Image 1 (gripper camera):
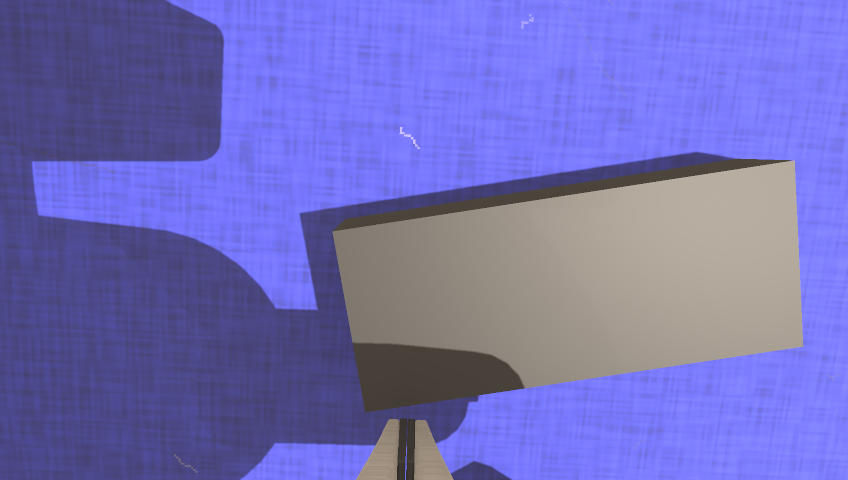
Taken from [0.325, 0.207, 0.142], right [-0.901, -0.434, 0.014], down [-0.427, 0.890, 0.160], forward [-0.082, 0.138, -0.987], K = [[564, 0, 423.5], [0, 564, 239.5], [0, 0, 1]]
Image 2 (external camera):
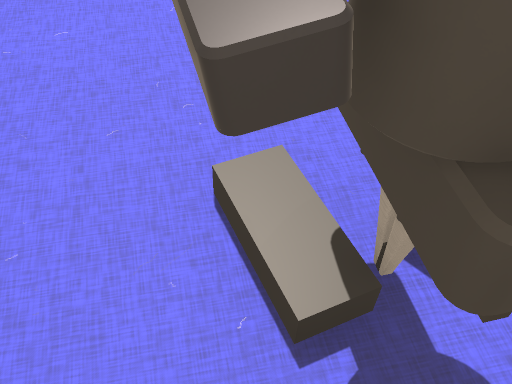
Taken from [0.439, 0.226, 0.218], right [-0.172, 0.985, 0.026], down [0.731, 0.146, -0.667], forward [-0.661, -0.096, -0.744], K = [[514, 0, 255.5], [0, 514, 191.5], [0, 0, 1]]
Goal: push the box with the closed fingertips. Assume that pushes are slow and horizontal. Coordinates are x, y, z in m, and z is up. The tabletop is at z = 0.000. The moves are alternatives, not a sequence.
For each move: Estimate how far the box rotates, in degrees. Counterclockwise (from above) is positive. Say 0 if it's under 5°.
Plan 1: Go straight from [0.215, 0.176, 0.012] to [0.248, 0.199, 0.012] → 0
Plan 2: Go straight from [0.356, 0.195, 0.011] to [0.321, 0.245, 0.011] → 19
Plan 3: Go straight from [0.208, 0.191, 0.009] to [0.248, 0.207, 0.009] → 0
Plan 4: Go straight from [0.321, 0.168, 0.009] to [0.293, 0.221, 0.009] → 14
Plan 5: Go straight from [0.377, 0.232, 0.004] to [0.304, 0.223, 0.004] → 15
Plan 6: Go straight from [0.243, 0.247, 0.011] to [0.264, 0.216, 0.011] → 17
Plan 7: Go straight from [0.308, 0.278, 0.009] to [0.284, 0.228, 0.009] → -13
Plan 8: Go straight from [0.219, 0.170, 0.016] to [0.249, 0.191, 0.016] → 0
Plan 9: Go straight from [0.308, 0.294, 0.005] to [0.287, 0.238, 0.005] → -11
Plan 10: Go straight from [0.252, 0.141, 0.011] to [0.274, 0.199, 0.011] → -11
